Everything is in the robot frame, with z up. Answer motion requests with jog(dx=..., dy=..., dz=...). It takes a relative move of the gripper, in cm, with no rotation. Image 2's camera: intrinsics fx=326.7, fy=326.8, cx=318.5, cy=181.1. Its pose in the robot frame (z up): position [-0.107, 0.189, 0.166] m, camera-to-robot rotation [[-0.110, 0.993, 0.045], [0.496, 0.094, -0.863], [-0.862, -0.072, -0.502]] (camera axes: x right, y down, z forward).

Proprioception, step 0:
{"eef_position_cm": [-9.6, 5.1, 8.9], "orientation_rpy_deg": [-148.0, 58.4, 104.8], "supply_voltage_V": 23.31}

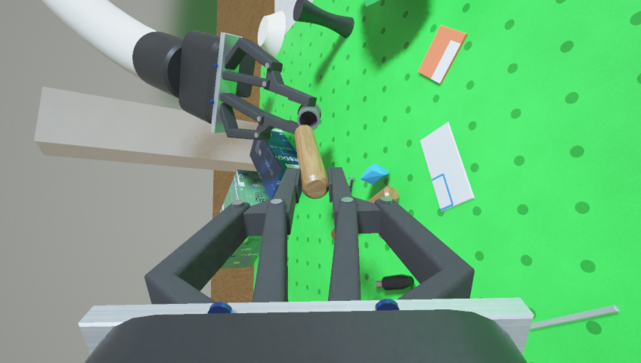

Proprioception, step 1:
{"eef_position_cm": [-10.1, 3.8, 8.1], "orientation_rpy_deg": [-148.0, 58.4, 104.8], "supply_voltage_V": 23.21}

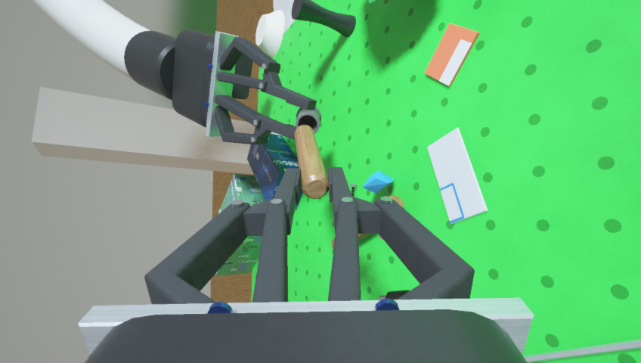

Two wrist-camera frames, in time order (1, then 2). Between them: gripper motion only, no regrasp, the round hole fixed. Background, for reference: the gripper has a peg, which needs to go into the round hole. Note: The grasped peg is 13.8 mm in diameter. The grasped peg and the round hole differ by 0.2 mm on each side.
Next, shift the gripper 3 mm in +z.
jog(dx=0.0, dy=0.0, dz=0.3)
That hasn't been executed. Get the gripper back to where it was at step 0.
jog(dx=0.5, dy=1.3, dz=0.8)
